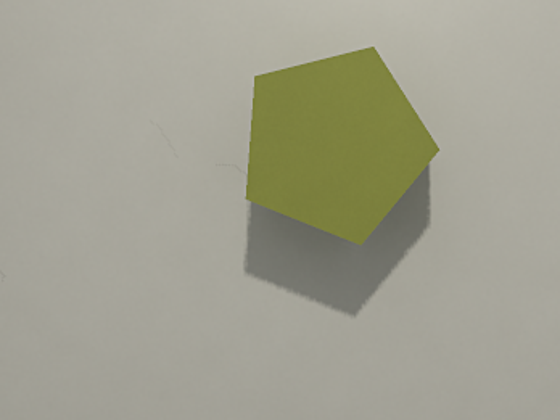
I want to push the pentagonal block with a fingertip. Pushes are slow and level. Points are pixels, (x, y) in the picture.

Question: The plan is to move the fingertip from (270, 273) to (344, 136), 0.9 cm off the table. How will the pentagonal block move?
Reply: It slides along with almost no turn.
